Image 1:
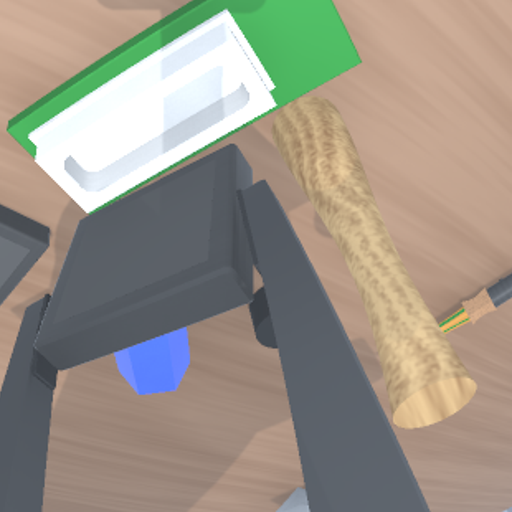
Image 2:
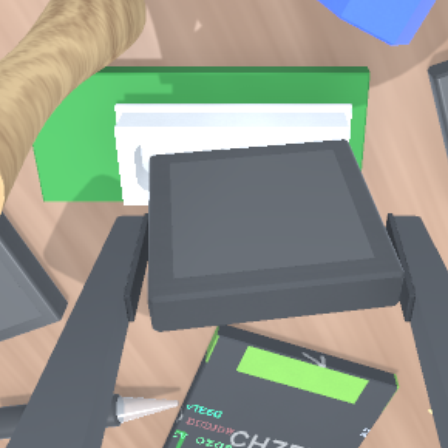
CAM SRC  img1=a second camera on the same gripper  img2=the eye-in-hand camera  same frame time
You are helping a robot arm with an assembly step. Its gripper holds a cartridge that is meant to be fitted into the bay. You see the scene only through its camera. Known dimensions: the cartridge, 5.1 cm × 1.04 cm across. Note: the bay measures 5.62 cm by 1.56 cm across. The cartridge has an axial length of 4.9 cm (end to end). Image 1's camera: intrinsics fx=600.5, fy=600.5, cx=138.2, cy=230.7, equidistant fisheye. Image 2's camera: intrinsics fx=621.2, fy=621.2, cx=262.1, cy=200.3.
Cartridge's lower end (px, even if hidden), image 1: (161, 196)
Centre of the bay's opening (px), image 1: (154, 132)
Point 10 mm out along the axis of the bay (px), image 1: (157, 152)
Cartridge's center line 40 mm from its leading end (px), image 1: (140, 299)
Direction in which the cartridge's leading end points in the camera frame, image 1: [0.14, -0.60, 0.78]
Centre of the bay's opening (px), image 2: (233, 167)
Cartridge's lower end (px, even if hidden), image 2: (250, 161)
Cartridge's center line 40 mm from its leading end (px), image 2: (273, 273)
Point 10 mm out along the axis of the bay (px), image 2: (231, 183)
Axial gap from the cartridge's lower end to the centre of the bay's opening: 15 mm
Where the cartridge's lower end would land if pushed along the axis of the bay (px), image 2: (251, 137)
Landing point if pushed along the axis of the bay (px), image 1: (156, 163)
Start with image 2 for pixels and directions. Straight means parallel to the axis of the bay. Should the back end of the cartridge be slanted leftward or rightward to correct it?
It should be slanted leftward.
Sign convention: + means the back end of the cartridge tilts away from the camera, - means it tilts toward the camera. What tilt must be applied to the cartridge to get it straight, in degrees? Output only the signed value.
-10
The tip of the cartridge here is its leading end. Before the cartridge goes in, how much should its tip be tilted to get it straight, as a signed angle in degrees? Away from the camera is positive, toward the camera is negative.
+10°
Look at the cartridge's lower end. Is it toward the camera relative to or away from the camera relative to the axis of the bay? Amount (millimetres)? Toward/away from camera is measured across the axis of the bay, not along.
Toward, 10 mm
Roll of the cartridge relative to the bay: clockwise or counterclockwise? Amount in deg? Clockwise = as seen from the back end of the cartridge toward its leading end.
Counterclockwise, 1 deg
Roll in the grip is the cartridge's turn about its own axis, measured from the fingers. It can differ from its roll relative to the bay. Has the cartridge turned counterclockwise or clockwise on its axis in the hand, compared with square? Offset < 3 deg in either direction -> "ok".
ok
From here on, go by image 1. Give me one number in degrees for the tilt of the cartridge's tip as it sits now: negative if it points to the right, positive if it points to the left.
-11°
